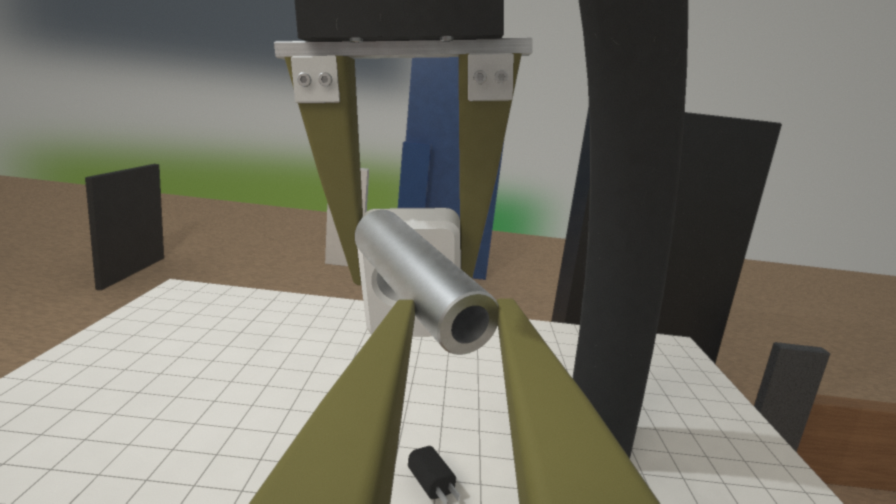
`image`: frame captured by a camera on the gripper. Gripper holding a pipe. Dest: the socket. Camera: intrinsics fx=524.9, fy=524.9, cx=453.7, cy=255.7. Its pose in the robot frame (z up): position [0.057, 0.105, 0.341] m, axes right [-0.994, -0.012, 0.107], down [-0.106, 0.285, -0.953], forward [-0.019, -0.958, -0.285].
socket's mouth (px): (401, 282)
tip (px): (379, 234)
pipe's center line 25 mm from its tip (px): (404, 259)
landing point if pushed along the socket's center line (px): (383, 220)
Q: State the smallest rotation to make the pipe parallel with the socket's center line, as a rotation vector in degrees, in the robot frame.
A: [-5, -5, -27]
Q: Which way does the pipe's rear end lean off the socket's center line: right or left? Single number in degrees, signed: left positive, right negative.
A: -25.9
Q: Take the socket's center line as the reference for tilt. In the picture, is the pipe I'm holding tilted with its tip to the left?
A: Yes
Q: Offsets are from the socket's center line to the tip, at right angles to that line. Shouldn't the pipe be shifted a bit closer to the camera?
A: No
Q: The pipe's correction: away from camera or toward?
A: Away from the camera.
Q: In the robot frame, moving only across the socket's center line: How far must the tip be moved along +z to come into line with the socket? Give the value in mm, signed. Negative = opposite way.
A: -27.2
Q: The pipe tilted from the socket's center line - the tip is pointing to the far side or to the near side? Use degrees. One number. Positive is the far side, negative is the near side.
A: 10.0
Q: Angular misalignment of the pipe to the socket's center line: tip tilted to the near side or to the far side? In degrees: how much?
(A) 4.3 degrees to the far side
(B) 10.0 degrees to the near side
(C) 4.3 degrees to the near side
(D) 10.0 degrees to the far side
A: D
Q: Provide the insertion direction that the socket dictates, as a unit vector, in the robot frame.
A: [0.03, -0.98, 0.19]
